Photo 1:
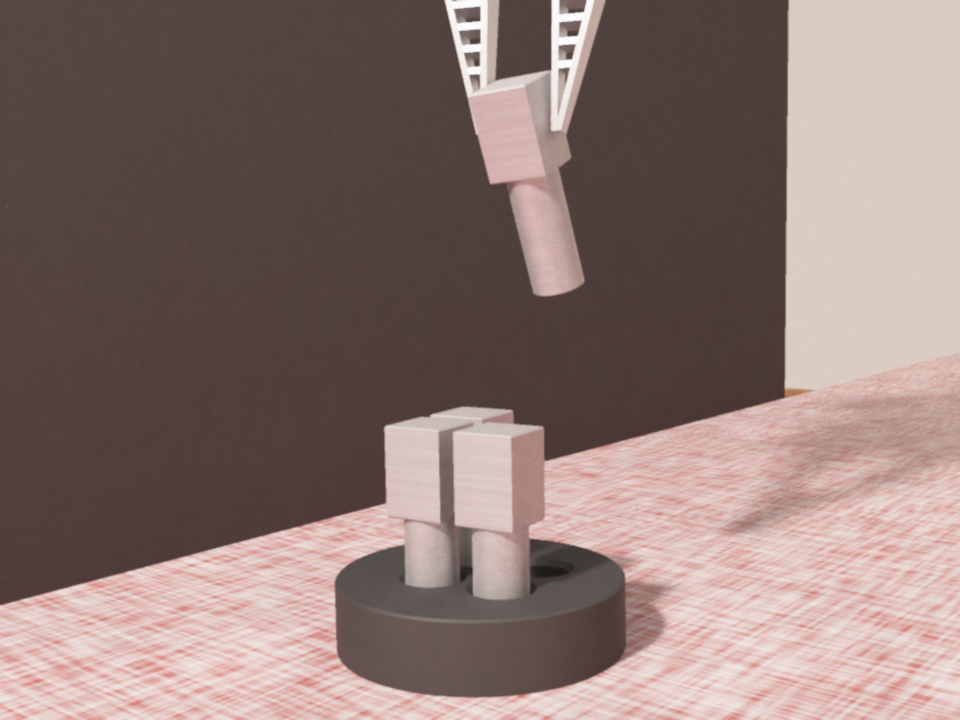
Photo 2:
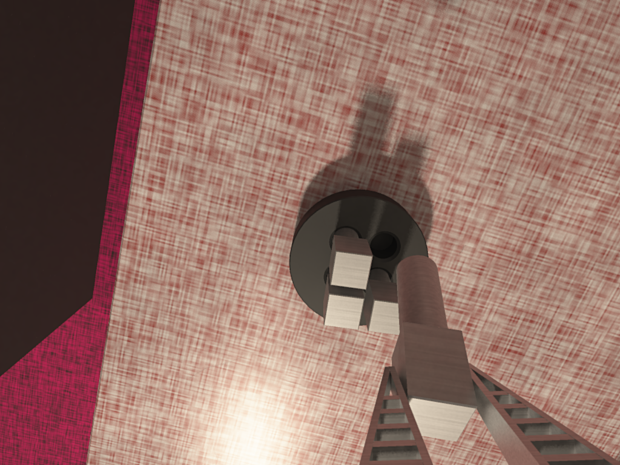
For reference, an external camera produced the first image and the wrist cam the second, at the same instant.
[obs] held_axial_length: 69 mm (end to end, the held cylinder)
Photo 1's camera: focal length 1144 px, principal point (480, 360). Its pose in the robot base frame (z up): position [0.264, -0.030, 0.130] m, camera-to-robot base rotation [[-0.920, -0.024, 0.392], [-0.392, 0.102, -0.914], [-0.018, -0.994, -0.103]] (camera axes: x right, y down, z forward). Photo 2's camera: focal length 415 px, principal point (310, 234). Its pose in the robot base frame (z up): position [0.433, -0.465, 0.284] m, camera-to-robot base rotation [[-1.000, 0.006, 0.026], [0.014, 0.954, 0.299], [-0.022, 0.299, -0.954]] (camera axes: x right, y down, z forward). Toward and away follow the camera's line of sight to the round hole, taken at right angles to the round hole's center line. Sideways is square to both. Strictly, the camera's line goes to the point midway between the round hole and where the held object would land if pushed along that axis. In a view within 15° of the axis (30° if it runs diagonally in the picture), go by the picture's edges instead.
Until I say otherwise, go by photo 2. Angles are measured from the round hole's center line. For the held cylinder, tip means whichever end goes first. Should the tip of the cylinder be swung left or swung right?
It should be swung left.

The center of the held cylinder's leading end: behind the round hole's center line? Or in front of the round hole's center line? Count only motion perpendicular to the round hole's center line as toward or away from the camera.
in front

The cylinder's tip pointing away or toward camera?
toward

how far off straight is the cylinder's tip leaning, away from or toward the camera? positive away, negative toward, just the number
-14°
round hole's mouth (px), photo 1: (541, 567)
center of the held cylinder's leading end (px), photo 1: (558, 285)
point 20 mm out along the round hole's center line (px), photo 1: (540, 507)
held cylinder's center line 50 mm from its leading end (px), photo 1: (523, 141)
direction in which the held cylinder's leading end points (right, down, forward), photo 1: [0.25, 0.90, 0.35]
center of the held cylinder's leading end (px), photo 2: (416, 270)
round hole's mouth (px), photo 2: (384, 247)
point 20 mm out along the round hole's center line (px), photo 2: (388, 257)
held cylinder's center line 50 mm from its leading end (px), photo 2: (427, 367)
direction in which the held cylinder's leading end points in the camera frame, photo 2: [0.13, -0.59, 0.80]
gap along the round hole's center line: 91.7 mm
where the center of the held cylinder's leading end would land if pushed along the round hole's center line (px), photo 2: (385, 216)
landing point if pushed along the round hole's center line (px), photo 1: (561, 551)

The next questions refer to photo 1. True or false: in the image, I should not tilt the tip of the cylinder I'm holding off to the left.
False

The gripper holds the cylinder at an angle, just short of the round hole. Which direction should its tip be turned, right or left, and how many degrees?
Left, 12 degrees
